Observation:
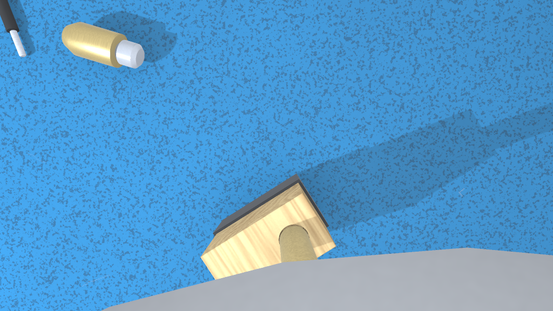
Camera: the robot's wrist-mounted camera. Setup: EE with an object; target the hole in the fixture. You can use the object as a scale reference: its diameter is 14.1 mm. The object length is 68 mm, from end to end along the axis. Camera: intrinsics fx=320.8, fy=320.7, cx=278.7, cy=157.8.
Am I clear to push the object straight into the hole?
Yes. It's lined up and straight, so push it straight in.
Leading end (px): (294,240)
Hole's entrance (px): (294,239)
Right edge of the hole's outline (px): (309,237)
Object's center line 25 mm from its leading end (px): (298,259)
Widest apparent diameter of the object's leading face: 30 px
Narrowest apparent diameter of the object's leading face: 29 px
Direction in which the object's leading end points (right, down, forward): [-0.03, -0.05, 1.00]
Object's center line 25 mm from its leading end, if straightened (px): (296,260)
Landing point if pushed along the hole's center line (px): (294,239)
